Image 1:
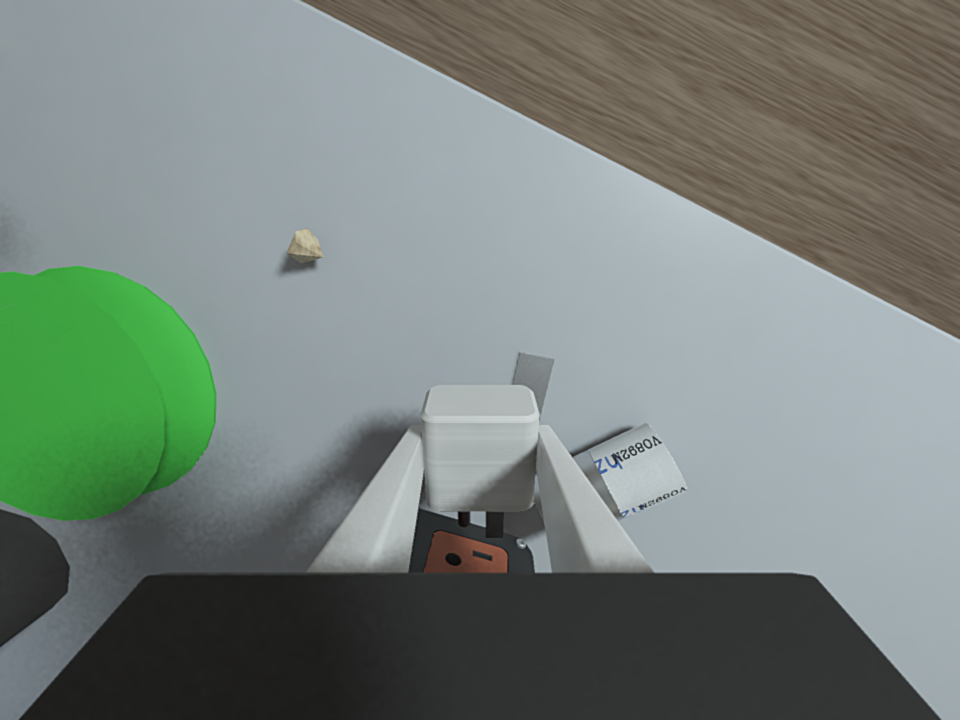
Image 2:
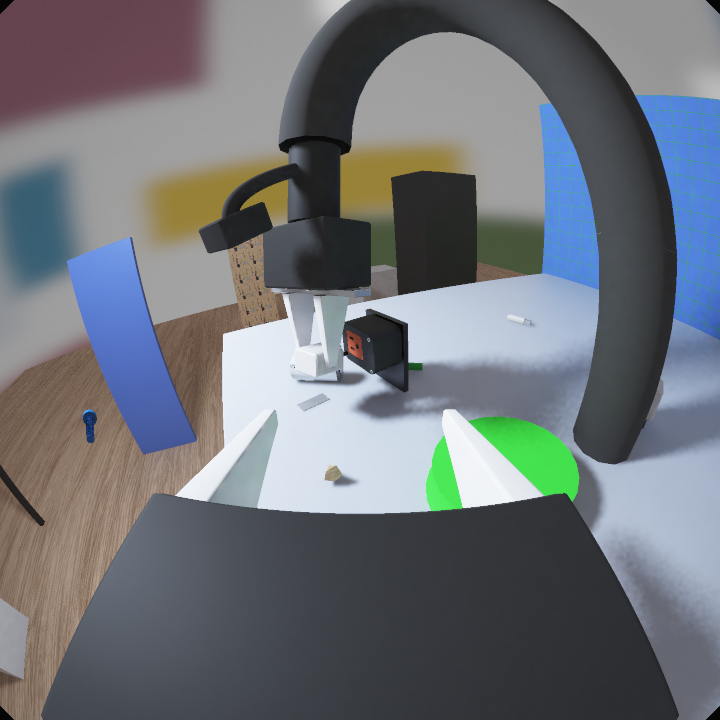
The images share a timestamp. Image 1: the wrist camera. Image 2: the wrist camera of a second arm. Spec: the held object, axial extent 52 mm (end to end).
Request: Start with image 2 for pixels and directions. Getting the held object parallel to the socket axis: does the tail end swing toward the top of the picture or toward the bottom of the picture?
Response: down

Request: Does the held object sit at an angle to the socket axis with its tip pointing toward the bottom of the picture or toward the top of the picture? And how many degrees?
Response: 2° down

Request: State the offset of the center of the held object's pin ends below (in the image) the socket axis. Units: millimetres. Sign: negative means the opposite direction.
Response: 3.3

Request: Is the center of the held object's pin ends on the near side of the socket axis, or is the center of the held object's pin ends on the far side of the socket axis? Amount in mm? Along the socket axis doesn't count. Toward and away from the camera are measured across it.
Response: 1.7 mm to the far side

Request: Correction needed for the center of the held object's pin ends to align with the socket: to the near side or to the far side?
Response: near side

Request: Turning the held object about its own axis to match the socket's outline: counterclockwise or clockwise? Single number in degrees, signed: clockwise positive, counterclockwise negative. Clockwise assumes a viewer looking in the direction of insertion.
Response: 5

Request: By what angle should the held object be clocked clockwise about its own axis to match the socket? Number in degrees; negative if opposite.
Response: 5

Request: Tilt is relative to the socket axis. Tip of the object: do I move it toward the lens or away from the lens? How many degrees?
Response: Toward the lens, 18°
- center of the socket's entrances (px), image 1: [468, 563]
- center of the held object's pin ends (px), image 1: [480, 523]
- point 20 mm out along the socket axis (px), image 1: [483, 518]
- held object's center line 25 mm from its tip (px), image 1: [480, 468]
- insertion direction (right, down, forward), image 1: [-0.27, 0.94, 0.22]
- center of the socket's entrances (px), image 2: [354, 344]
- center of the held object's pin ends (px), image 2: [342, 351]
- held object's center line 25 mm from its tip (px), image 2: [325, 356]
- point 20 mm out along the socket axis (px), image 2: [338, 350]
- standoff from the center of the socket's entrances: 15.0 mm
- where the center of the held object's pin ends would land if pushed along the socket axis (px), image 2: [354, 347]
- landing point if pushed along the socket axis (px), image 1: [469, 556]

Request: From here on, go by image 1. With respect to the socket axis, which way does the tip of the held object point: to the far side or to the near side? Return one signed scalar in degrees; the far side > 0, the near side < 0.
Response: 13
